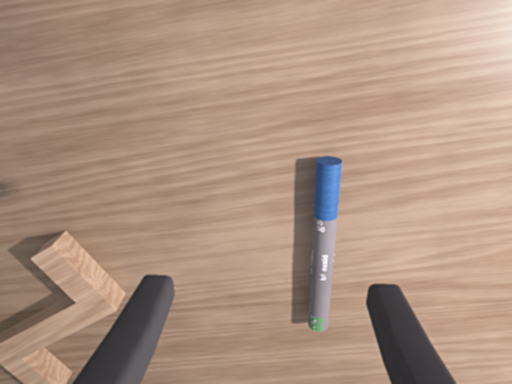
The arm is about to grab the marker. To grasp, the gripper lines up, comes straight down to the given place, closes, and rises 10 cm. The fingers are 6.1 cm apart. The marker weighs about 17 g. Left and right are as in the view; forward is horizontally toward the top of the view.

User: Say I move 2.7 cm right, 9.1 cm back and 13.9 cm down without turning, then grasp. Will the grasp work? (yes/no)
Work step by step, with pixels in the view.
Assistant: Open fingertips: [266, 262] and [349, 265]
Their height above the table: 0.6 cm
Way in: clear.
The fingers overlap it by 1.0 cm from their tips.
Width at the pads: 1.6 cm
Once gripped, the pads press on it about 5° from head-on.
Weight: about 17 g
Center of mass: [323, 251], 1.4 cm horizontally from the middle of where it's gripped
The pads can hold that.
Answer: yes
